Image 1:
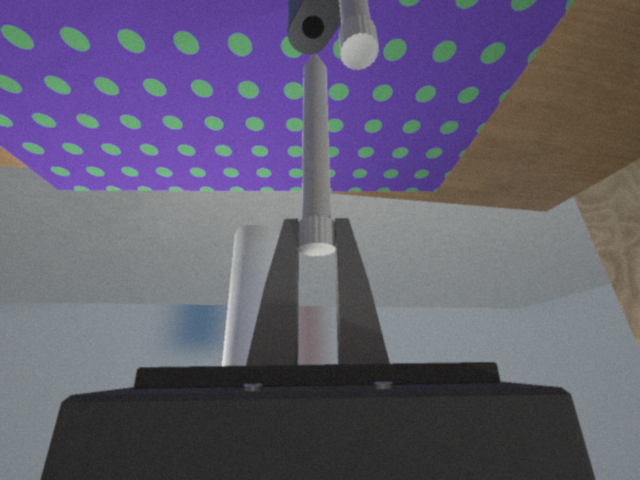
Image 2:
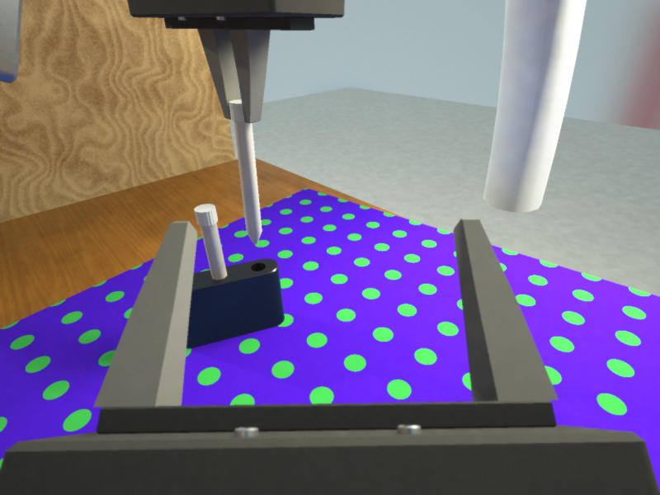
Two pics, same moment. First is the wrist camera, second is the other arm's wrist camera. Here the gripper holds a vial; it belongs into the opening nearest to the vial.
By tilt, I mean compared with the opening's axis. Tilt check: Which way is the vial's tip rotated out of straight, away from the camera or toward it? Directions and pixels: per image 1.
The tip is rotated 2° toward the camera.
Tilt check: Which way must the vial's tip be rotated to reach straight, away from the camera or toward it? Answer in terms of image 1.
The tip must be rotated 2° away from the camera.
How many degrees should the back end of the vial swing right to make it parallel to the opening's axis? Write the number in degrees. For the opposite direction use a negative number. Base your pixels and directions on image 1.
+1
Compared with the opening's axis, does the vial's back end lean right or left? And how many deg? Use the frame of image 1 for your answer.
1° left
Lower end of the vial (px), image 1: (314, 56)
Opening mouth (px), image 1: (313, 27)
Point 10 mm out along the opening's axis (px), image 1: (313, 39)
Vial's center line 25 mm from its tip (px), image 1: (315, 92)
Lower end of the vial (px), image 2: (255, 243)
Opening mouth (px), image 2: (258, 267)
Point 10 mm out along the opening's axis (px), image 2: (256, 256)
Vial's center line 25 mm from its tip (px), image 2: (252, 214)
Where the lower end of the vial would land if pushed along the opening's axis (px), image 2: (258, 266)
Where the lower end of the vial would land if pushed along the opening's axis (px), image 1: (313, 29)
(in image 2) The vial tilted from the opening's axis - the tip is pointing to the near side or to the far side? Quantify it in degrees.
1° to the near side
